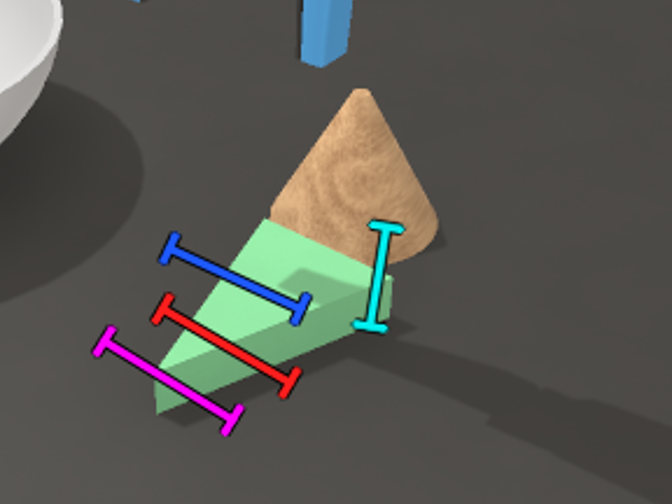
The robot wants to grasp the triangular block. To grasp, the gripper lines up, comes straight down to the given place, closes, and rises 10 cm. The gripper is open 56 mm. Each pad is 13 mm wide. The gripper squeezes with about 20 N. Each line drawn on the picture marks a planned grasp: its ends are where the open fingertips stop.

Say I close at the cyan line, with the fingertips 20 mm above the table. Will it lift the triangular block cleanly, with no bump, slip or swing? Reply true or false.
false
